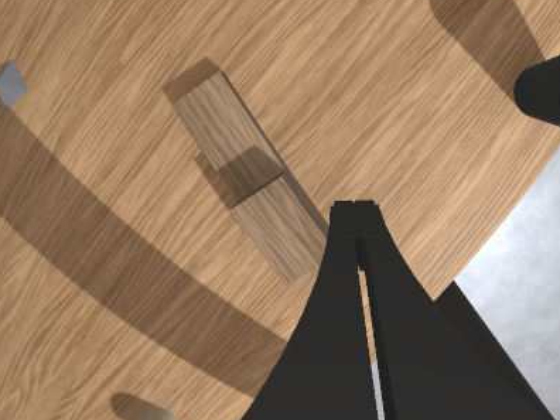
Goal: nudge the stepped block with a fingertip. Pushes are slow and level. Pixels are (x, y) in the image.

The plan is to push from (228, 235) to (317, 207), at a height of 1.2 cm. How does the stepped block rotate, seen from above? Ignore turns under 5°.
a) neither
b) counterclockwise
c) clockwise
b
